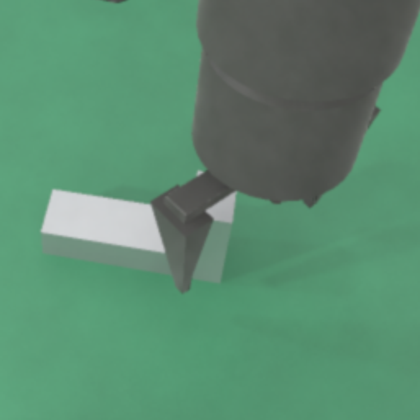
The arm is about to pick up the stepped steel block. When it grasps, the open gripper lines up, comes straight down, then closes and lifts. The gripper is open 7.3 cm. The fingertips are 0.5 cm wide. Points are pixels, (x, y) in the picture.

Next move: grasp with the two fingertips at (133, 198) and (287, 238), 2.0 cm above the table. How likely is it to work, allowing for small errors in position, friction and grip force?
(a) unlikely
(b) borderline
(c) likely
c
